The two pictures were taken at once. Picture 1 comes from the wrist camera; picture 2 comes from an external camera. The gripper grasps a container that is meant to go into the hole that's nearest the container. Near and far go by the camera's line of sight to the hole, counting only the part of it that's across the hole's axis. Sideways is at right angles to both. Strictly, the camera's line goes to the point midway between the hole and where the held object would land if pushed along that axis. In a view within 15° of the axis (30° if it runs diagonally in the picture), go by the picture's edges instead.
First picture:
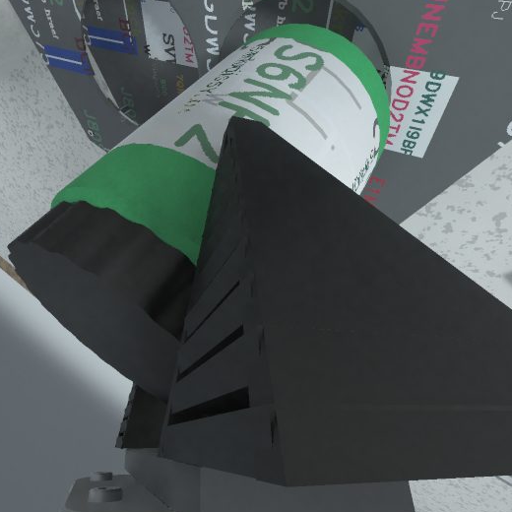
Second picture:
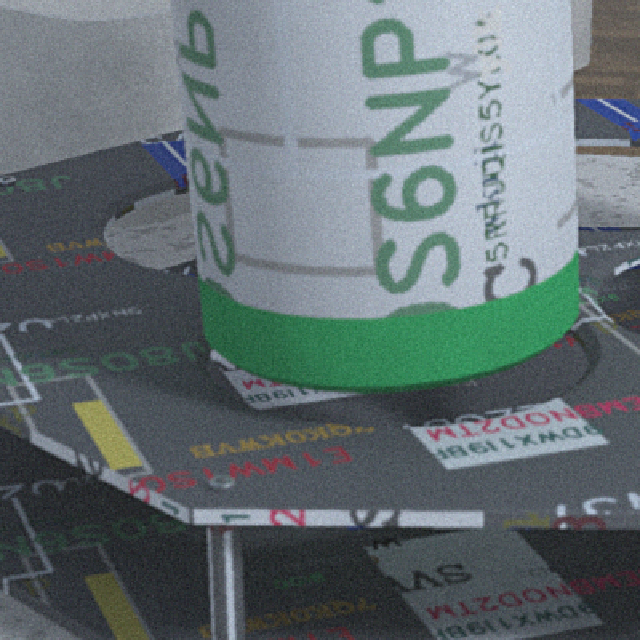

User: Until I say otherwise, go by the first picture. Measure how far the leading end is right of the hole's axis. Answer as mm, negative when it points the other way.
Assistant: 7

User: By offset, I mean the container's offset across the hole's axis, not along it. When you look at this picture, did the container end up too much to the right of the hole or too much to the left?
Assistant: right

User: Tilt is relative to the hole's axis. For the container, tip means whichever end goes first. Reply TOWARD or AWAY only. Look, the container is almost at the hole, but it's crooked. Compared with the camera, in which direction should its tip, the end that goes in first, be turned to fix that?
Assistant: AWAY
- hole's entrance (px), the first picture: (289, 98)
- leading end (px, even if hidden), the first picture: (297, 119)
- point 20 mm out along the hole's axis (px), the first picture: (266, 122)
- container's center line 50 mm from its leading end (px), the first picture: (229, 202)
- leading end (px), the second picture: (391, 323)
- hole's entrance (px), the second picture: (396, 346)
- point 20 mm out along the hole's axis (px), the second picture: (396, 236)
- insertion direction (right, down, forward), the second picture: [0.02, 0.92, 0.40]
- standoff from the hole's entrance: 7 mm
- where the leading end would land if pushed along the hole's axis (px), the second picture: (391, 362)
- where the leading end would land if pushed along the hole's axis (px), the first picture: (305, 110)
